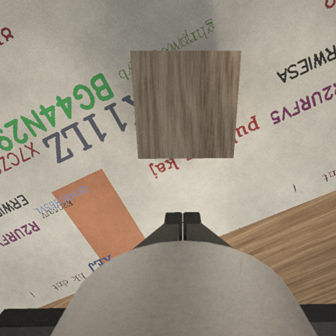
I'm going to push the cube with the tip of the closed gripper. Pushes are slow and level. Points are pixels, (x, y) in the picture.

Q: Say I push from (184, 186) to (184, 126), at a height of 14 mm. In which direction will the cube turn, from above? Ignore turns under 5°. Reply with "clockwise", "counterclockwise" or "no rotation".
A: no rotation
